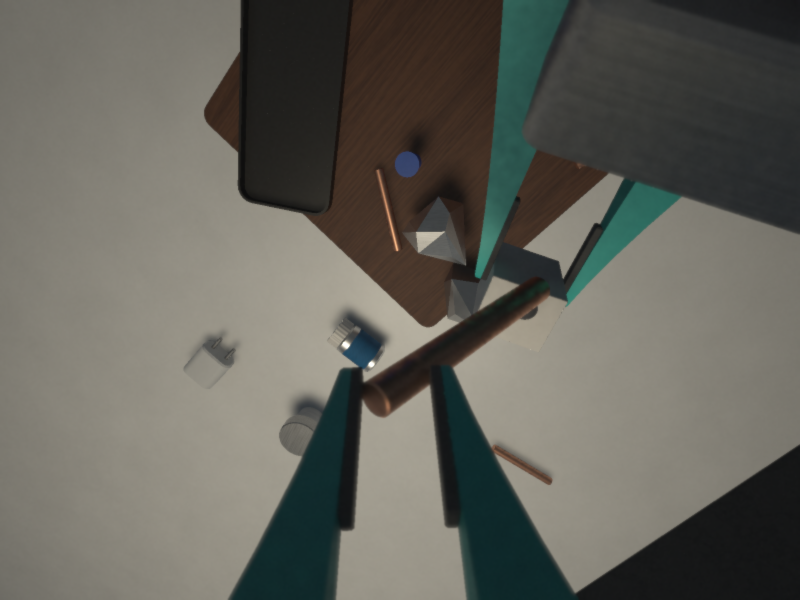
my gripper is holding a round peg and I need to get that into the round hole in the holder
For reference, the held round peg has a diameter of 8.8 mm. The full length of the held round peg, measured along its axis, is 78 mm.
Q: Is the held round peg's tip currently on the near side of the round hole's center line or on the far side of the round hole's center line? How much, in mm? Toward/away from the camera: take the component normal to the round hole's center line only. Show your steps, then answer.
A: Tip at (538, 288), round hole at (524, 308)
Gap along the axis ≈ 3.2 mm
Pushed straight in, it lands at (537, 284)
Its miss has a component of 23.6 px to the near side
Scale that way ≈ 2.5 px/mm
Offset = 23.6 / 2.5 = 9.4 mm
Answer: Near side, 9.4 mm
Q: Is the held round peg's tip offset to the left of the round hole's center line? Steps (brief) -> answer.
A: Tip at (538, 288), round hole at (524, 308)
Gap along the axis ≈ 3.2 mm
Pushed straight in, it lands at (537, 284)
Its miss has a component of 14.8 px right
Scale that way ≈ 2.98 px/mm
Offset = 14.8 / 2.98 = 5.0 mm
Answer: No
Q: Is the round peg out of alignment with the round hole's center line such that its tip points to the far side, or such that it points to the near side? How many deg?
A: Far side, 9 deg
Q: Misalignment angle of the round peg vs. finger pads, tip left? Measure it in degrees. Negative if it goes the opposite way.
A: -44
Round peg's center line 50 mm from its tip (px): (449, 348)
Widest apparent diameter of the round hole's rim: 26 px
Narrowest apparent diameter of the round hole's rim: 22 px
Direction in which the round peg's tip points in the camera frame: [0.68, -0.33, 0.66]
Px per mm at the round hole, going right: 2.9
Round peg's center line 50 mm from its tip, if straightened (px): (548, 384)
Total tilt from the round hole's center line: 29 deg
